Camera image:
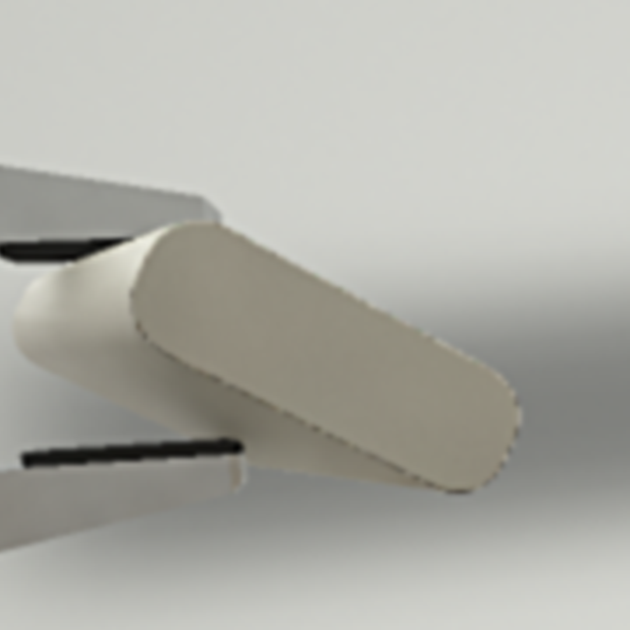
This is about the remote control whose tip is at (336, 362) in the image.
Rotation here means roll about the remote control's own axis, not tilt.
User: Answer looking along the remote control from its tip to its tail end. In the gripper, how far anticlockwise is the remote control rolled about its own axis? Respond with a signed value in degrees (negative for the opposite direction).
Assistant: -30
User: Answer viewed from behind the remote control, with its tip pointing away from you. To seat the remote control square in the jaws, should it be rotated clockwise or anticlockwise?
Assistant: clockwise
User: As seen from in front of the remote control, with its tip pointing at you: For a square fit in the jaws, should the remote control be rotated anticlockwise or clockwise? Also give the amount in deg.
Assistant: 30° anticlockwise
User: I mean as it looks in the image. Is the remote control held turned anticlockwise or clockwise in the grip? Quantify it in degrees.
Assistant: 30° clockwise
